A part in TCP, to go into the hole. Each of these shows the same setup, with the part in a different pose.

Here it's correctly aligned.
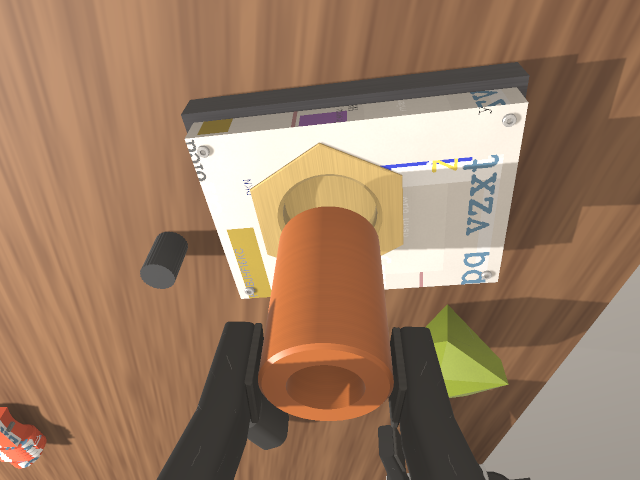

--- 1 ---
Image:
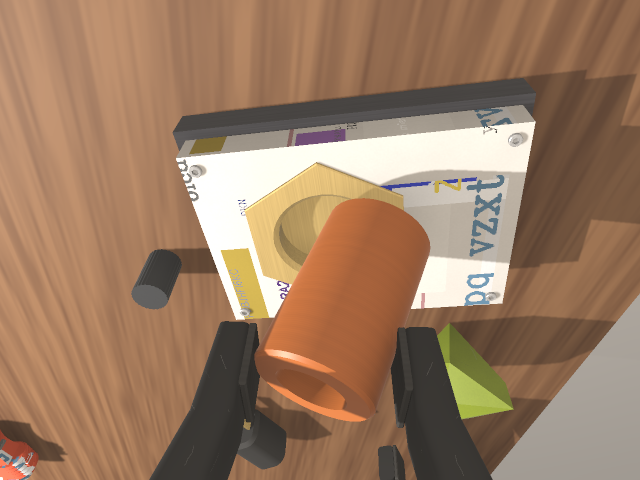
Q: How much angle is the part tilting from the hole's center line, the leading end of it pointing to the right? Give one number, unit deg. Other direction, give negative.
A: 21.9
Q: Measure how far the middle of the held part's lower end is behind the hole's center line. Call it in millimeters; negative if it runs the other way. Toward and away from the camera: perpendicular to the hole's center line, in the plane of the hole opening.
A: -8.9
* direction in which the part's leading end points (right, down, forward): [0.39, -0.73, 0.57]

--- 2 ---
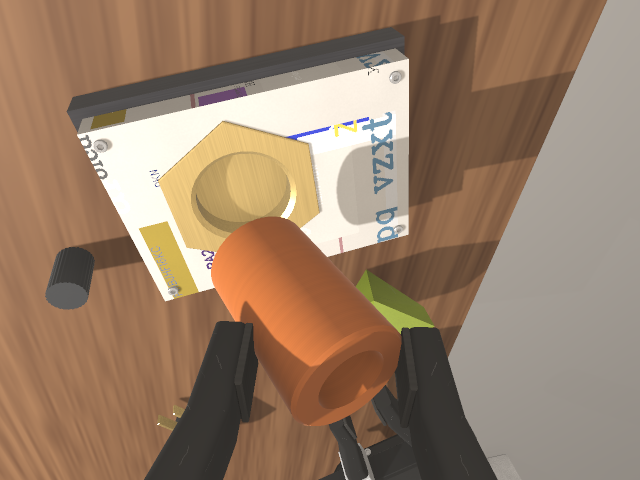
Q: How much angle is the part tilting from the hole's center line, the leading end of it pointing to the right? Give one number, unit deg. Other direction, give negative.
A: -16.6
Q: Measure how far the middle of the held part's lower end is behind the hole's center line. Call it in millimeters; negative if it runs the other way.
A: 7.9
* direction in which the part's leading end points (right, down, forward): [-0.52, -0.53, 0.67]

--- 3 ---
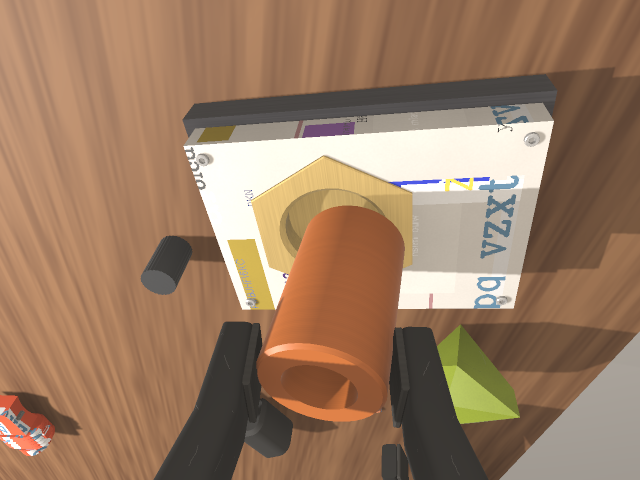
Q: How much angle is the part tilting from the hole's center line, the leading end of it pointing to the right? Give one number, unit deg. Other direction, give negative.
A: 6.3
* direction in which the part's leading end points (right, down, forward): [0.22, -0.65, 0.73]

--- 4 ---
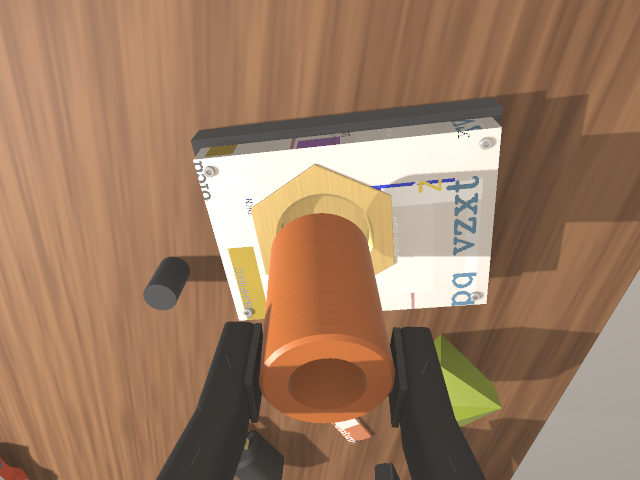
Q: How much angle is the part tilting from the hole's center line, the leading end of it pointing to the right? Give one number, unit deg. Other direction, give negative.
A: -4.4
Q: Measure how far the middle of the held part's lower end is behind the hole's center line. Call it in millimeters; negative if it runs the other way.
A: -6.4
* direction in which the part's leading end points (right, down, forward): [-0.03, -0.57, 0.82]
